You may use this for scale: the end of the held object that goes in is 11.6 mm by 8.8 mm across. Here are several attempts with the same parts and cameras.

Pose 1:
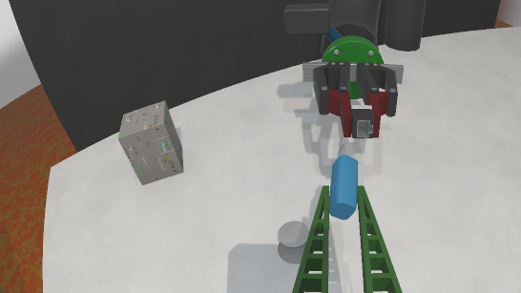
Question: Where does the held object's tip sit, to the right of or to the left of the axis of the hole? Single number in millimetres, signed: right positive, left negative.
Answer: -12.6

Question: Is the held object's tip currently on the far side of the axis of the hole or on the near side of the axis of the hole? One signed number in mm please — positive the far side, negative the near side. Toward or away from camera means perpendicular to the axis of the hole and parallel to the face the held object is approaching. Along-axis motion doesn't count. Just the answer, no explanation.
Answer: +6.0

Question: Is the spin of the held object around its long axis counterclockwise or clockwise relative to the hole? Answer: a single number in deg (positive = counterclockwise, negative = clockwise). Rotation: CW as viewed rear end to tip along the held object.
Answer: -27

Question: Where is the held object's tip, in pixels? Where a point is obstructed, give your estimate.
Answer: (345, 148)

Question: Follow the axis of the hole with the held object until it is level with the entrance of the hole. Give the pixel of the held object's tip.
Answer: (345, 138)

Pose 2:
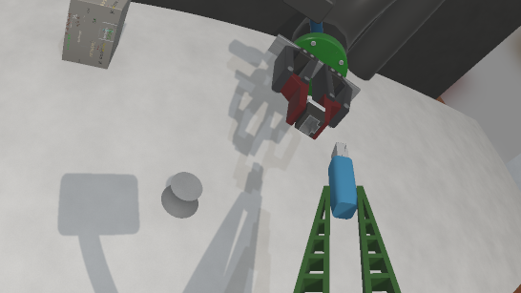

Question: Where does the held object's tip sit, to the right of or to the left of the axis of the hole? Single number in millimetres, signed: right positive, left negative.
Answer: +19.8

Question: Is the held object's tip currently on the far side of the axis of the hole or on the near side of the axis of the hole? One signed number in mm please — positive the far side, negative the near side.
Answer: +10.3

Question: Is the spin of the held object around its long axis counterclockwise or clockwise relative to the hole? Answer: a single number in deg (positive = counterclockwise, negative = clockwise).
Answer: +21

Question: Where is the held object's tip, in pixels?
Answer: (338, 149)

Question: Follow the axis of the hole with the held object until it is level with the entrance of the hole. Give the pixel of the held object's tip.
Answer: (338, 139)

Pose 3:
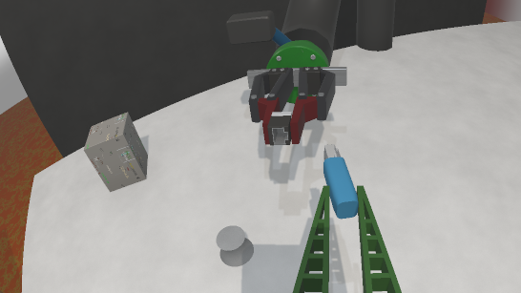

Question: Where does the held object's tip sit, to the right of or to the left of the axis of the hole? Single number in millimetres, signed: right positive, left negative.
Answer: +34.4

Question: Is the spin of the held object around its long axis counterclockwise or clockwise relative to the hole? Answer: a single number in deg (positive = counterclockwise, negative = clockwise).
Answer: -2

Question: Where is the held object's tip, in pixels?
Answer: (329, 151)

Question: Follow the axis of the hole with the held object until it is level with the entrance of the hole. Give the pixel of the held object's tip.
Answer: (329, 141)

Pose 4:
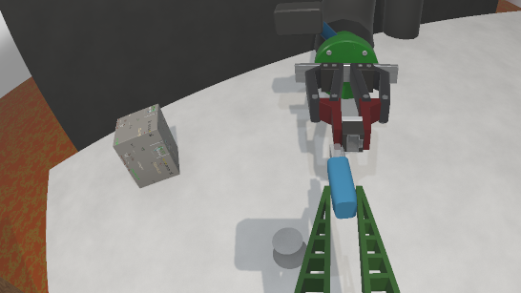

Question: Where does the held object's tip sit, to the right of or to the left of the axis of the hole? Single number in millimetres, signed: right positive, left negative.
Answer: -12.1

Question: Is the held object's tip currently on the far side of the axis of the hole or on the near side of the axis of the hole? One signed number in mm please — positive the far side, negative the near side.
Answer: +1.5

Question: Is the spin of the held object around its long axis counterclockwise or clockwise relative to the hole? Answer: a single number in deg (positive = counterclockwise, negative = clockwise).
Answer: 0

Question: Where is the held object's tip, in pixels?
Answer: (334, 150)

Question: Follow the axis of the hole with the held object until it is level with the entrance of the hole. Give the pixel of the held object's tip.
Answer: (334, 145)

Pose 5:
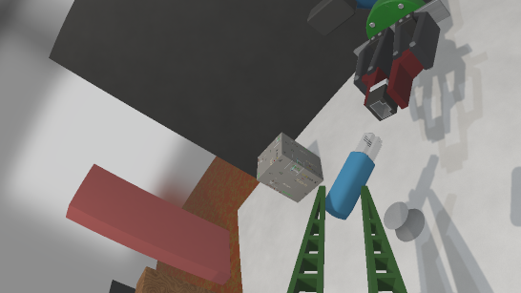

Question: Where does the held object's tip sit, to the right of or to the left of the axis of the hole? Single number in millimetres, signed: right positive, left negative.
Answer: -0.7

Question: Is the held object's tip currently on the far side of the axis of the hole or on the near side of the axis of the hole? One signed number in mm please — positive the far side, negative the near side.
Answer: +5.0

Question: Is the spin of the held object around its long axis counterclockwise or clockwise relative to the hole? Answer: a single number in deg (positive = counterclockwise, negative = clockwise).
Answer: -11

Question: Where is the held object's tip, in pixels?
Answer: (373, 138)

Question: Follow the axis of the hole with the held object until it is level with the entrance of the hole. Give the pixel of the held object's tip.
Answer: (378, 115)
